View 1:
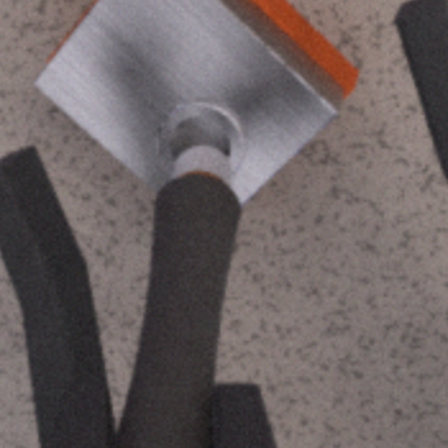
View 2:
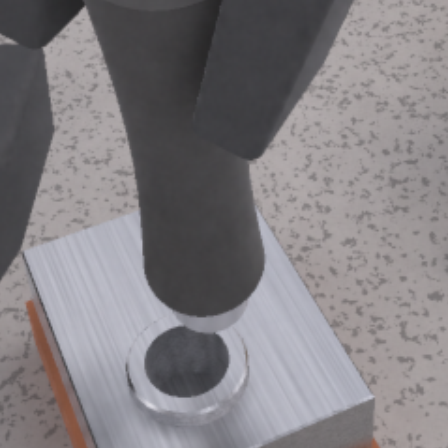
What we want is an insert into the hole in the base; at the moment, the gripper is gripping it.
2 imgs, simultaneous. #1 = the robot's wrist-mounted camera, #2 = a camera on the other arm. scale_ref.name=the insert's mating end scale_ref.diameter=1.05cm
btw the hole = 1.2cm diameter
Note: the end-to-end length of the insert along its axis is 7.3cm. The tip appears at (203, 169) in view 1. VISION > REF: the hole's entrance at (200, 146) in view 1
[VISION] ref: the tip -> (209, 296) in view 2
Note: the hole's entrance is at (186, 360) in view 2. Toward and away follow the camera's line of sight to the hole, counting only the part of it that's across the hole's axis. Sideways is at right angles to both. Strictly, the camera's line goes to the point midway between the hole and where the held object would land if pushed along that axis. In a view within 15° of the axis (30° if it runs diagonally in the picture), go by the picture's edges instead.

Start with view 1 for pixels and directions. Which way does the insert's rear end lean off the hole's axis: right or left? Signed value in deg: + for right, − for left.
12
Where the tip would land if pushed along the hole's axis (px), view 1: (218, 139)

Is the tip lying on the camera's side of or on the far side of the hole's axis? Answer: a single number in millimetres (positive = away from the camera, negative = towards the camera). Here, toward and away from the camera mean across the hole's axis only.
-3.0

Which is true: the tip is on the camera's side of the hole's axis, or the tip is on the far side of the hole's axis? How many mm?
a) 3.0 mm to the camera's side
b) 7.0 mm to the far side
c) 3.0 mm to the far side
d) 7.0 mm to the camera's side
a

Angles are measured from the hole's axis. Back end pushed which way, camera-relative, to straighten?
Toward the camera.

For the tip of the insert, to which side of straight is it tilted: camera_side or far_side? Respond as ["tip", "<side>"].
["tip", "camera_side"]
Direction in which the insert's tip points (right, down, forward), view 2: [0.02, 0.59, 0.81]
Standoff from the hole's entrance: 14.2 mm
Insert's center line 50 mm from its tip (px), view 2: (181, 90)
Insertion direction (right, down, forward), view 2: [0.03, 0.78, 0.63]

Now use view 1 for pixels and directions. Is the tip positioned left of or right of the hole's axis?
Right

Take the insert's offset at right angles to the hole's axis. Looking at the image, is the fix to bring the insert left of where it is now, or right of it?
The fix is to bring it left.
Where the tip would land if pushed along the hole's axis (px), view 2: (215, 359)
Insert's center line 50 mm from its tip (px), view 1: (174, 372)
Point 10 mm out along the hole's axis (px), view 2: (181, 316)
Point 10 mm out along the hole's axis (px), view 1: (188, 166)
